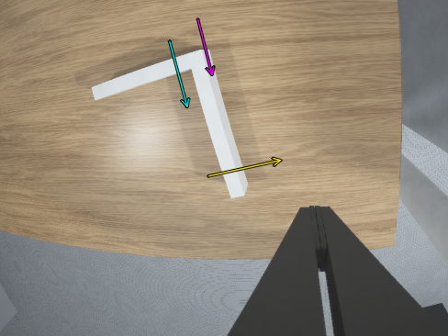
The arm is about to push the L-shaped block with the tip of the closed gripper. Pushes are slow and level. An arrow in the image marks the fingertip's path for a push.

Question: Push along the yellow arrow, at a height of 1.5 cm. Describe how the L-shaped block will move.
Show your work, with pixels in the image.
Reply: The push goes from (208, 176) to (280, 160).
In the image, it goes mostly right.
The center of mass is at (184, 102).
The push's line passes below the center of mass.
Pushing right, below the center of mass, turns it counterclockwise.
Answer: It slides, and turns counterclockwise by about 30° (seen from above).
